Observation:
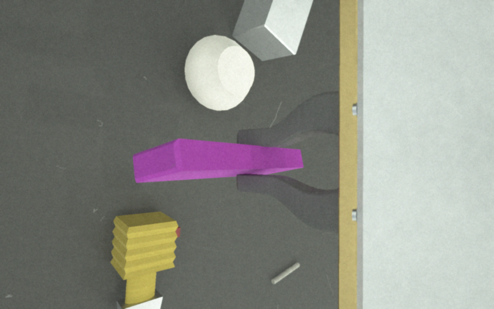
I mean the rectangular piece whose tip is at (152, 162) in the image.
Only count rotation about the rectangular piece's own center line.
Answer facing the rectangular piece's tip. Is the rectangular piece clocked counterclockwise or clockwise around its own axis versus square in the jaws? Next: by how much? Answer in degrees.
counterclockwise, 11°
